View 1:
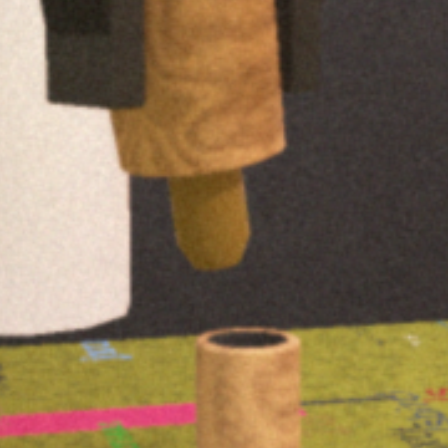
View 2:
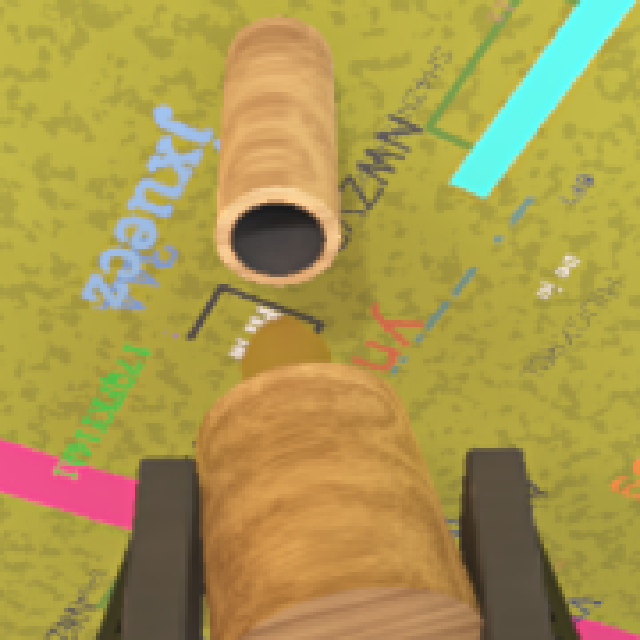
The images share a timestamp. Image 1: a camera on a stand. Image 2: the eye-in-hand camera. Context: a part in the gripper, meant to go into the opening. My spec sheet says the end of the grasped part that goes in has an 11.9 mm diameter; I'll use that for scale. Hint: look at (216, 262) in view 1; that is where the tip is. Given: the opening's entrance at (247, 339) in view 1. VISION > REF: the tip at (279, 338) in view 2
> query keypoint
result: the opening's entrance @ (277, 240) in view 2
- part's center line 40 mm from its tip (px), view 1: (183, 18)
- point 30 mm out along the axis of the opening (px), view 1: (246, 153)
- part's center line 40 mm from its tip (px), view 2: (334, 584)
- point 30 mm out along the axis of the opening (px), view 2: (275, 402)
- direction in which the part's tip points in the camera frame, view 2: [-0.17, -0.73, 0.66]
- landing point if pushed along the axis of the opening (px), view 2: (280, 280)
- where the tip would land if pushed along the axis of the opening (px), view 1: (217, 332)
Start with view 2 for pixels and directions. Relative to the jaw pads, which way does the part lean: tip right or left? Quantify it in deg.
left, 9°
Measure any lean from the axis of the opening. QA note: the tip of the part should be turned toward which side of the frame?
Right
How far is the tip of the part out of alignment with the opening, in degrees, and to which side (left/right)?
9 degrees, left
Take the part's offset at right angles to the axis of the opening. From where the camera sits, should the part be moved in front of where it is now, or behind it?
in front
